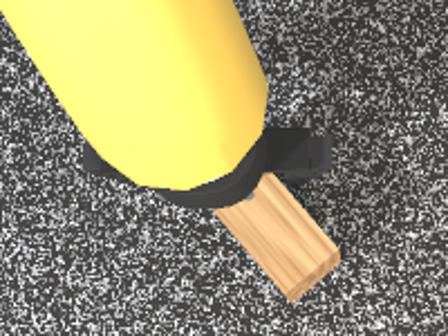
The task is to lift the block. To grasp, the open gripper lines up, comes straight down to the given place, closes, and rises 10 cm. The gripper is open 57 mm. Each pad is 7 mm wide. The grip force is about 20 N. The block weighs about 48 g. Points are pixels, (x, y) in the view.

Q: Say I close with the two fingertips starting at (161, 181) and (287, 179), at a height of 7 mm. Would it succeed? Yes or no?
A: No
